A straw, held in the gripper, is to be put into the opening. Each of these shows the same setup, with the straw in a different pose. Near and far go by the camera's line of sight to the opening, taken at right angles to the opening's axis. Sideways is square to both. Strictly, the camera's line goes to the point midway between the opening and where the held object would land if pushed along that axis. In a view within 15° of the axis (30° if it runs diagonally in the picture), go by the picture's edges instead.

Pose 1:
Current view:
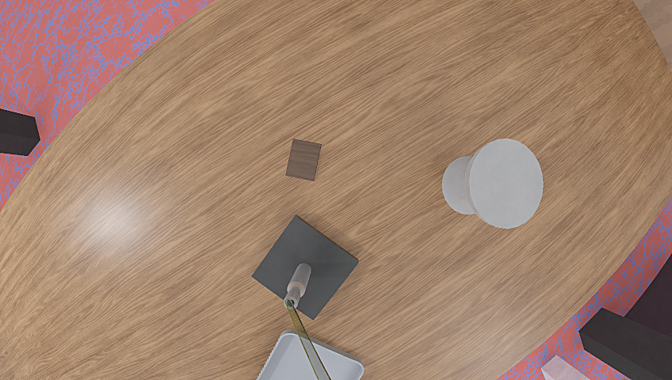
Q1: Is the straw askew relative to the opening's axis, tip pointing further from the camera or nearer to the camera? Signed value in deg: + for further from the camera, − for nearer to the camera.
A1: +8
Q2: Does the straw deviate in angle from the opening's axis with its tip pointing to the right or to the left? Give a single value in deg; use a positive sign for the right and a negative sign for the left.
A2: -14
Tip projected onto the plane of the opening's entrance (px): (288, 300)
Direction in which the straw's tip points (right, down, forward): [-0.27, 0.03, 0.96]

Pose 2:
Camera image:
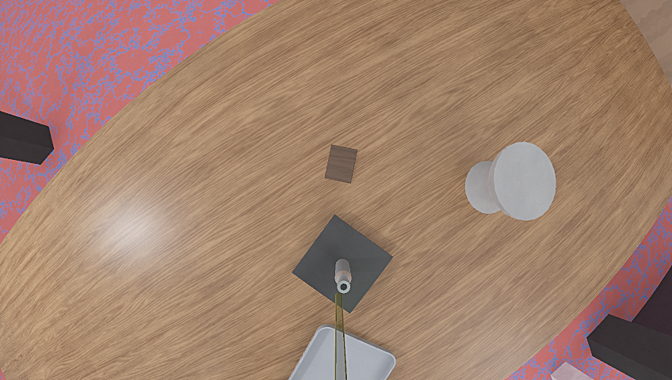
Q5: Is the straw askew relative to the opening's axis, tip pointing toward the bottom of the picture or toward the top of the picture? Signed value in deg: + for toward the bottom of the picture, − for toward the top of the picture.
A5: -4
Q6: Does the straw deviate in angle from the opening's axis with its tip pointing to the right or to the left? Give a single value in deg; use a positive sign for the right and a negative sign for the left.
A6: -1
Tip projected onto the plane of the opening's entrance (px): (338, 287)
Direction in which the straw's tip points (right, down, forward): [0.00, 0.00, 1.00]

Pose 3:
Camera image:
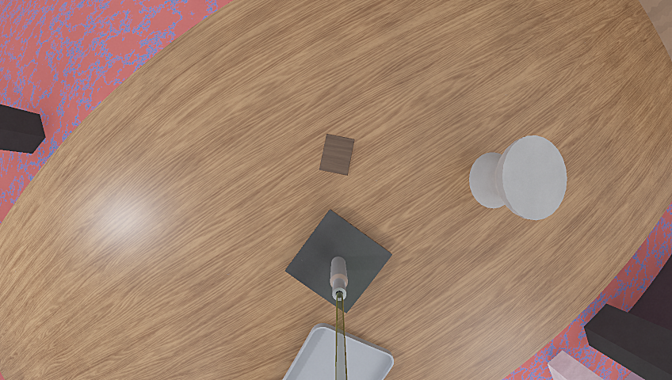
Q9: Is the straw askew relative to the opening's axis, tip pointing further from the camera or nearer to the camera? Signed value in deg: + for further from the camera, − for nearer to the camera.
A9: 0
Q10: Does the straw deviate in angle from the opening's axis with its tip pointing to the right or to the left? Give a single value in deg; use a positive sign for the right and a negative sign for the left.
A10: 0
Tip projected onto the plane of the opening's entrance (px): (339, 293)
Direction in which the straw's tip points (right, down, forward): [0.00, 0.00, 1.00]

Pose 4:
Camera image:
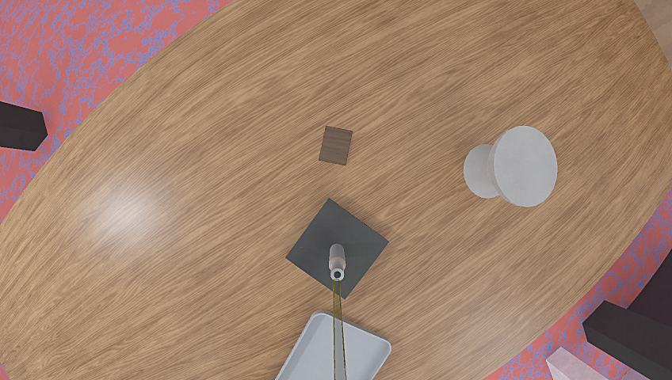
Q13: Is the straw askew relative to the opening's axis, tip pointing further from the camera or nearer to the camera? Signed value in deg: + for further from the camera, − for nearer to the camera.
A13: -5
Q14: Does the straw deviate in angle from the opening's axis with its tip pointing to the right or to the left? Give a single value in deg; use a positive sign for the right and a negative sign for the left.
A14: -1
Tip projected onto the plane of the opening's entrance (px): (336, 275)
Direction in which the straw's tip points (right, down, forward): [-0.01, -0.08, 1.00]

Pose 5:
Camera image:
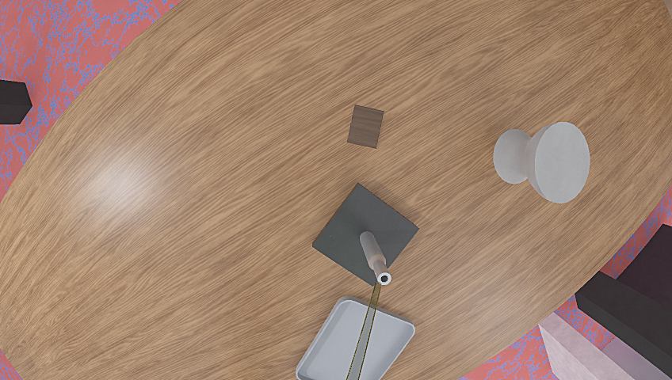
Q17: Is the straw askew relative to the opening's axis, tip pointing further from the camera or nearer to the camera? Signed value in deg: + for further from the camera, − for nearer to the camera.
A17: +10
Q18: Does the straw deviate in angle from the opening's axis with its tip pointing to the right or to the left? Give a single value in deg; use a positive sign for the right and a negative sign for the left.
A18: +11
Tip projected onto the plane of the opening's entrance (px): (376, 279)
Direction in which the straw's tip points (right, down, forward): [0.21, -0.07, 0.97]

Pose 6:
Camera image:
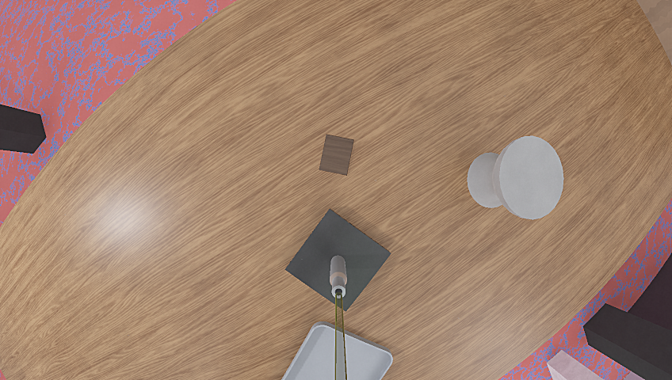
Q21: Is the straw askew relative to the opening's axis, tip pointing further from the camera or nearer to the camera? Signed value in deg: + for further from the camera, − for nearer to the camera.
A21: 0
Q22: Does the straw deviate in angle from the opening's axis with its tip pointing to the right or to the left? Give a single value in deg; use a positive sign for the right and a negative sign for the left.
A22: 0
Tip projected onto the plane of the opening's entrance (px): (338, 292)
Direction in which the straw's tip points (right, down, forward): [0.00, 0.00, 1.00]
